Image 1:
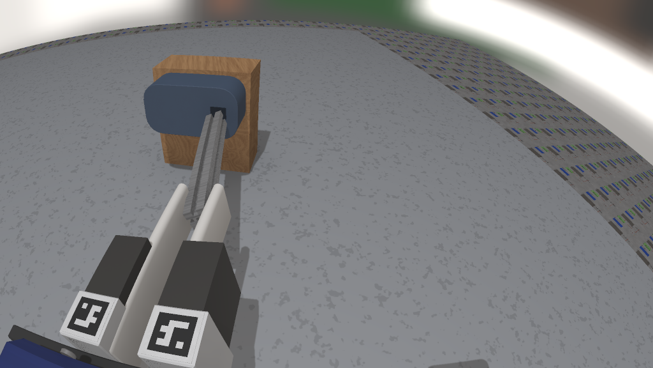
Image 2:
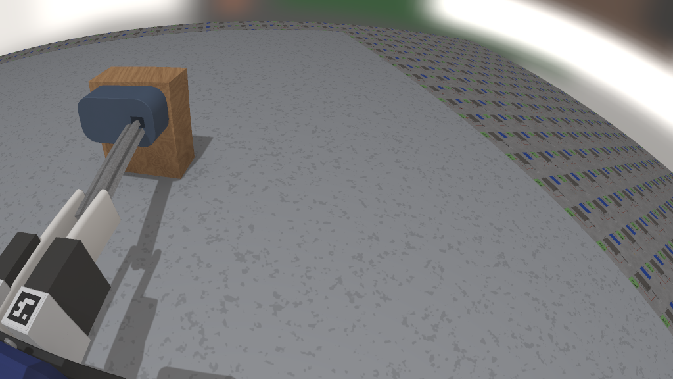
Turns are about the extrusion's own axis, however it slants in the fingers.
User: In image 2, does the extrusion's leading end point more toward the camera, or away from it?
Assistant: Away
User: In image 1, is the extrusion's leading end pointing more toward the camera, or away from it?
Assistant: Away
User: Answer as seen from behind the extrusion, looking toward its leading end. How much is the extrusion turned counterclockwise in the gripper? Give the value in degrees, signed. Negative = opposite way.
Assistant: 13
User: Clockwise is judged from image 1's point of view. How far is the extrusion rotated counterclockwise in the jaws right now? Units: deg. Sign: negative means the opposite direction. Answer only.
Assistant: 13
